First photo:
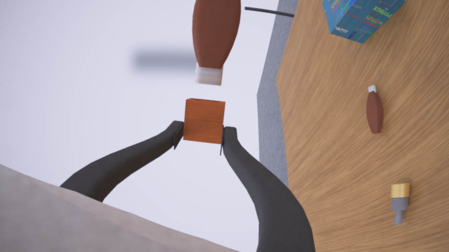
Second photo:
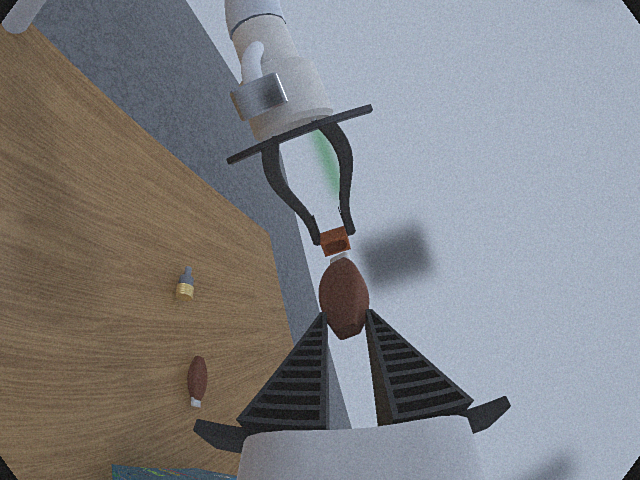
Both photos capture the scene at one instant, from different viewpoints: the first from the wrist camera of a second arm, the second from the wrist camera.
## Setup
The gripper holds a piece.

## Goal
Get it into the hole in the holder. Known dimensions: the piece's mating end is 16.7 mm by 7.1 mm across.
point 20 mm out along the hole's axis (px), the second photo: (336, 258)
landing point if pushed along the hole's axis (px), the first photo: (206, 99)
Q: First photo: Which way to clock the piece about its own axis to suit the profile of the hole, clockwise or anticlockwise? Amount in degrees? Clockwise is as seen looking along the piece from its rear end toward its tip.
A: clockwise, 9.8°
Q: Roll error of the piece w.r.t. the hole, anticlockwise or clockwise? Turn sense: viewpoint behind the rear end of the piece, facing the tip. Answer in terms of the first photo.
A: anticlockwise
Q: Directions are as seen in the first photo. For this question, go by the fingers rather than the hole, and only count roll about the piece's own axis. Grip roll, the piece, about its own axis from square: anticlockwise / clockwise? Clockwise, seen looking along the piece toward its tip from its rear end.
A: anticlockwise
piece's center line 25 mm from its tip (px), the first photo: (212, 45)
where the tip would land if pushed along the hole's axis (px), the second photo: (338, 252)
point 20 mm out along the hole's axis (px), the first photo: (210, 66)
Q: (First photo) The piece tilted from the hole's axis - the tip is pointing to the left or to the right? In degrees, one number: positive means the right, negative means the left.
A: -0.1
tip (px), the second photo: (339, 258)
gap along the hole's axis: 9 mm
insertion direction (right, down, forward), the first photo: [-0.11, 0.97, 0.20]
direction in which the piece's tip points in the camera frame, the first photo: [-0.11, 0.98, 0.19]
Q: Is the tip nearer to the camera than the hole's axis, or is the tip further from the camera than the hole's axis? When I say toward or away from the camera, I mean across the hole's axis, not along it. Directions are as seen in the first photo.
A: further
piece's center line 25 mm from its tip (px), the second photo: (341, 275)
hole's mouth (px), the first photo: (206, 100)
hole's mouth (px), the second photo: (335, 246)
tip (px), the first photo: (207, 84)
